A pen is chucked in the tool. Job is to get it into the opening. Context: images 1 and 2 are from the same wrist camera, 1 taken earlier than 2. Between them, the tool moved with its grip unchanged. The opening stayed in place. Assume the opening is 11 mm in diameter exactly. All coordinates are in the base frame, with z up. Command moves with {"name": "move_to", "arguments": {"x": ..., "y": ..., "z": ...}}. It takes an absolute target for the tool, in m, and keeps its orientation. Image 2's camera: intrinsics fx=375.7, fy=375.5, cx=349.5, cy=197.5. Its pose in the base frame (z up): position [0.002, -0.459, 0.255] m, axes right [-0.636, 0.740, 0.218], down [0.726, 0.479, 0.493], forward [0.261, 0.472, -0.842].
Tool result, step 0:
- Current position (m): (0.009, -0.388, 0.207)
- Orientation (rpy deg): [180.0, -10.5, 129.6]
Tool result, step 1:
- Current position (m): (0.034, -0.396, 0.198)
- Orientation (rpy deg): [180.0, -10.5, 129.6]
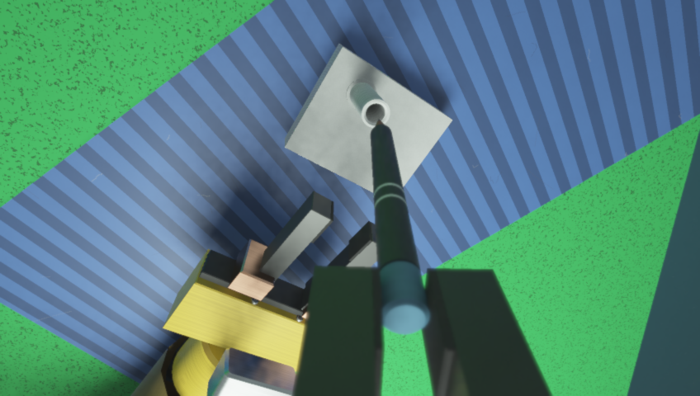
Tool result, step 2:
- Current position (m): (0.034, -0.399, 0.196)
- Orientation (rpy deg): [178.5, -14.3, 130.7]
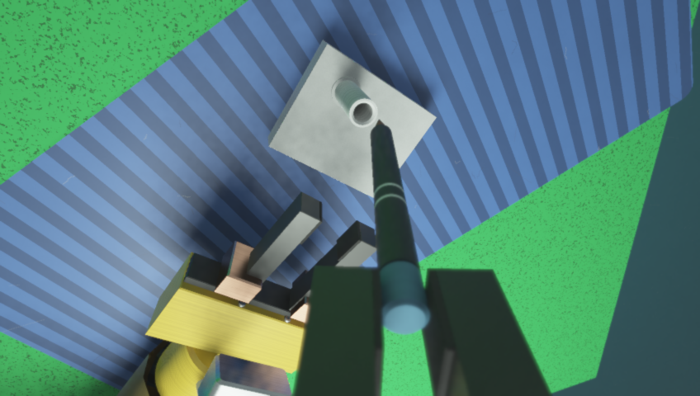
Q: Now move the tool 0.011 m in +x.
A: {"name": "move_to", "arguments": {"x": 0.045, "y": -0.399, "z": 0.196}}
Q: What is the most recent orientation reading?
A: [178.5, -14.3, 130.7]
